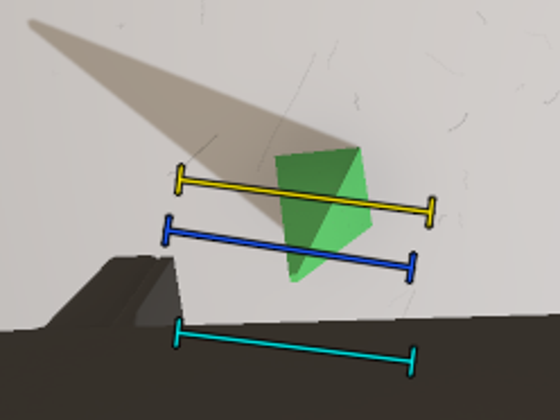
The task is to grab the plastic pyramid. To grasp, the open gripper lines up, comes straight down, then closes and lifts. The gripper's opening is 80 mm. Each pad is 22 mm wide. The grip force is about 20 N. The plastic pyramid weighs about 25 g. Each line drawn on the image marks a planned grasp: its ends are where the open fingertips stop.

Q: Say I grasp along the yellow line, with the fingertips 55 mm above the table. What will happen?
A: The fingers miss it, and close on air.
